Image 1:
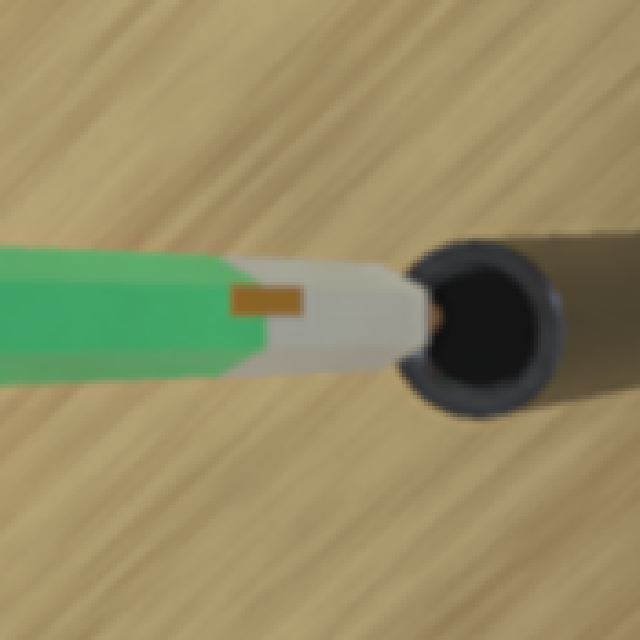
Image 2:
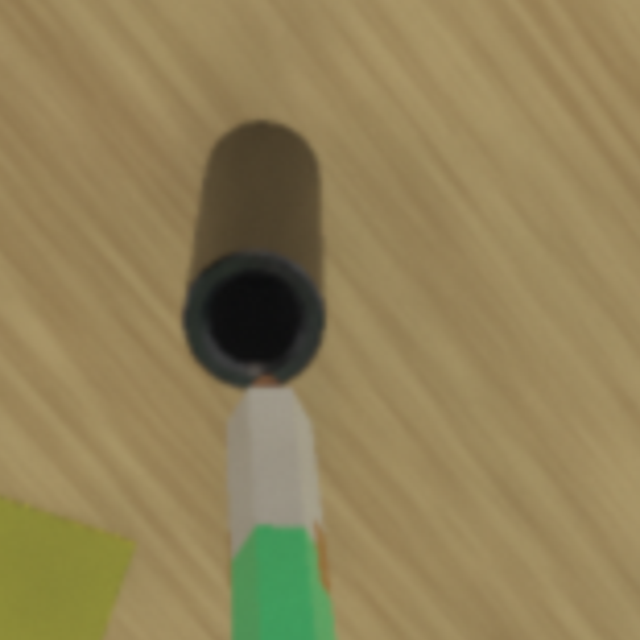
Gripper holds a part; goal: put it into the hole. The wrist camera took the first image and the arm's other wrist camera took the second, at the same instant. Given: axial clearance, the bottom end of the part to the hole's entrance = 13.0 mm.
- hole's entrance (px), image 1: [472, 329]
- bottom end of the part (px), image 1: [437, 317]
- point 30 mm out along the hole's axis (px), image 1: [344, 345]
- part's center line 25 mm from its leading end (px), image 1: [327, 317]
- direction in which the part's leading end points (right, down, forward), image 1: [0.49, 0.06, 0.87]
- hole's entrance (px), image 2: [253, 322]
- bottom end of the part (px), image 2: [265, 375]
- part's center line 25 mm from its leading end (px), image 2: [272, 469]
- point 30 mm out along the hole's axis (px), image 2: [247, 419]
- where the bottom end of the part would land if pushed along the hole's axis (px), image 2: [267, 335]
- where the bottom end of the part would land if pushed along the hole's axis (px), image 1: [488, 311]

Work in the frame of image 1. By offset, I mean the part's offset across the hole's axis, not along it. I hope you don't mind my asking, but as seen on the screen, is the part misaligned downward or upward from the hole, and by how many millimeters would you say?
Upward, 1.2 mm

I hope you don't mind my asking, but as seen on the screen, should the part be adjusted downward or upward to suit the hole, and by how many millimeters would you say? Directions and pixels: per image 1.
Downward, 1.2 mm

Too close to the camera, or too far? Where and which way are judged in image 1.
Too close.

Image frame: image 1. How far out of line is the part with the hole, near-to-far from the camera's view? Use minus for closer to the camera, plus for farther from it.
-1.5 mm

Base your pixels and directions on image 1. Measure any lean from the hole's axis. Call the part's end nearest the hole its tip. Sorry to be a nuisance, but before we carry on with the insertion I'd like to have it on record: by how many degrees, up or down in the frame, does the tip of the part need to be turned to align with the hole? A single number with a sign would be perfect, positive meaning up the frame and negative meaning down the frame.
+2°

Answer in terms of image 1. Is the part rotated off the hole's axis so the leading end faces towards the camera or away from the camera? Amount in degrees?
1° away

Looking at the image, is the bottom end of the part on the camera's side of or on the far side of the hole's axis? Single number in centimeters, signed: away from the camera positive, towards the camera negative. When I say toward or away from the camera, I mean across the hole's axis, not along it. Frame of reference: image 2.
0.13

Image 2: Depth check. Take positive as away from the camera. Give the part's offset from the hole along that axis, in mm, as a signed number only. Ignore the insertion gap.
+1.3

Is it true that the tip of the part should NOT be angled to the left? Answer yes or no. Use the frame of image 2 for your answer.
yes

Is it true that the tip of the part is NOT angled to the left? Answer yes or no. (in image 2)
no
